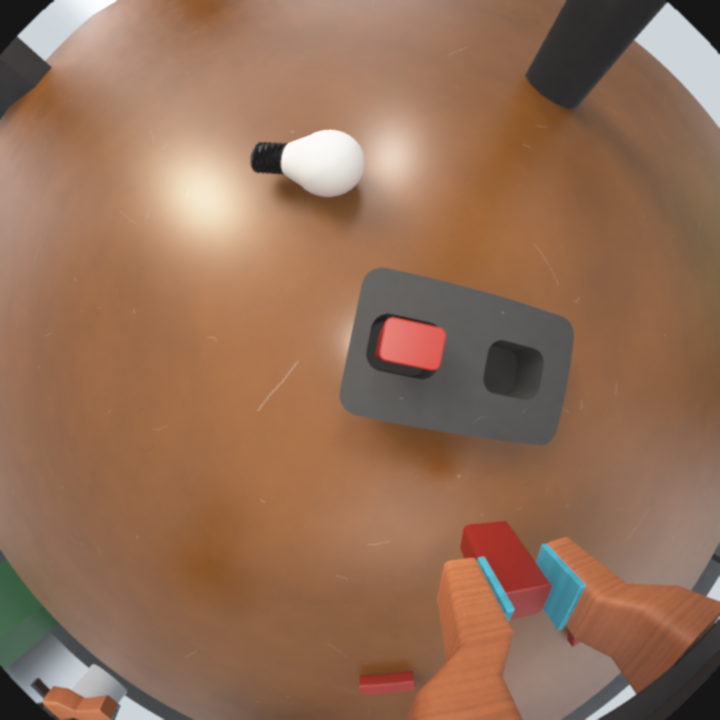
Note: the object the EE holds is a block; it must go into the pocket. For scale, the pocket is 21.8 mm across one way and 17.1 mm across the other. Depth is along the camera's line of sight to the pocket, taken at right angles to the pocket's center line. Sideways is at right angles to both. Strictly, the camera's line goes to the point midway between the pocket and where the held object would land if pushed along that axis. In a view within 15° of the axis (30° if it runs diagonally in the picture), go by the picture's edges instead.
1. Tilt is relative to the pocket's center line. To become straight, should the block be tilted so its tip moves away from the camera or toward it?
It should be tilted so its tip moves toward the camera.
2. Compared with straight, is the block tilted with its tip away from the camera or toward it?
It's tilted with its tip away from the camera.
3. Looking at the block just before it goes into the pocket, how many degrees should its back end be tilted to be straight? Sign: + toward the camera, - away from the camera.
-5°
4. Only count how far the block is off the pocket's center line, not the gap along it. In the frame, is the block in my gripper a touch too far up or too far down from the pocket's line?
down
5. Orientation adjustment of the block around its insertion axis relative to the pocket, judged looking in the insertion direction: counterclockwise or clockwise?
clockwise
